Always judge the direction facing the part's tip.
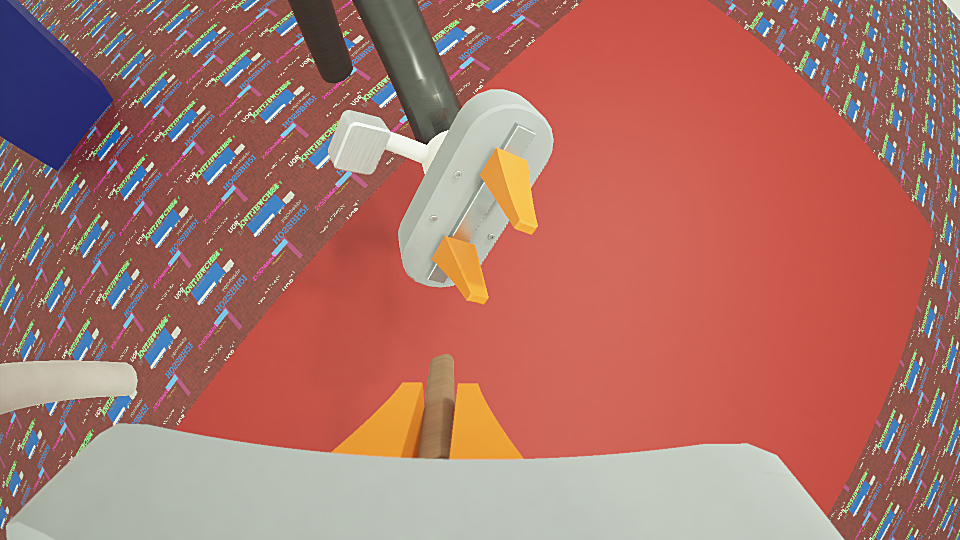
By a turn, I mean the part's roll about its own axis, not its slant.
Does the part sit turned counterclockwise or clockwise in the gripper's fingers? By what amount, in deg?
19° clockwise
